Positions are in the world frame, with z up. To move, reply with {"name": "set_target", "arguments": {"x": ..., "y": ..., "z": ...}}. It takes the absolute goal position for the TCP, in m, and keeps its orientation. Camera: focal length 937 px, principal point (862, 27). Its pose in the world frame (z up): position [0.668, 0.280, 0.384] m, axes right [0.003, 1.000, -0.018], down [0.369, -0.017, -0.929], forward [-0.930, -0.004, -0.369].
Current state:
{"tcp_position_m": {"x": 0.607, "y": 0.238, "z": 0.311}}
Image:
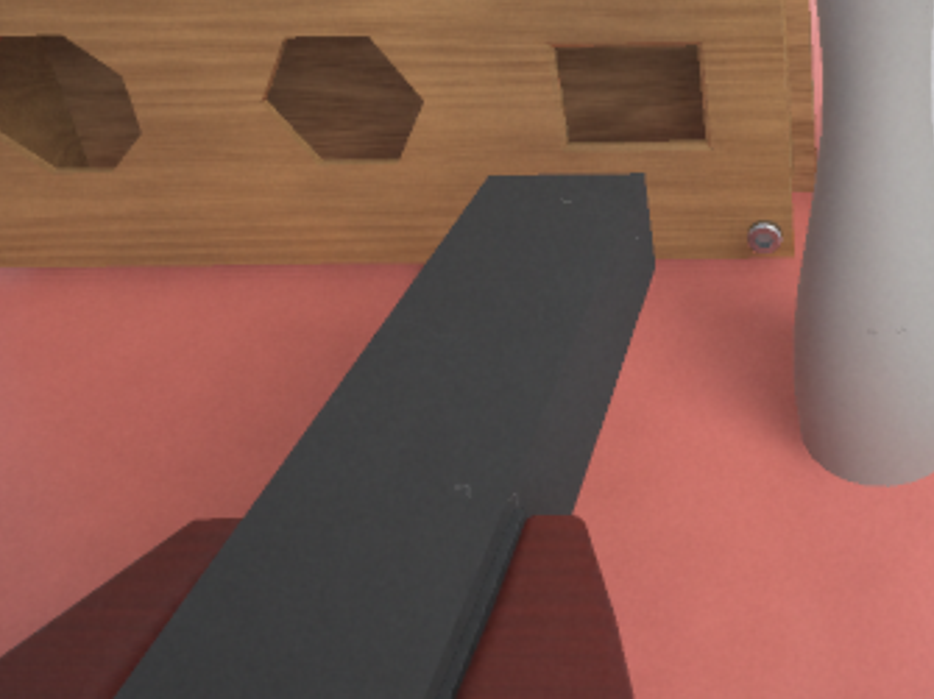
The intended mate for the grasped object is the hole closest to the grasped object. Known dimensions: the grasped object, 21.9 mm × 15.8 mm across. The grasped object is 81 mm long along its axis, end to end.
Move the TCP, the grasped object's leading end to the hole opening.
{"name": "set_target", "arguments": {"x": 0.567, "y": 0.237, "z": 0.311}}
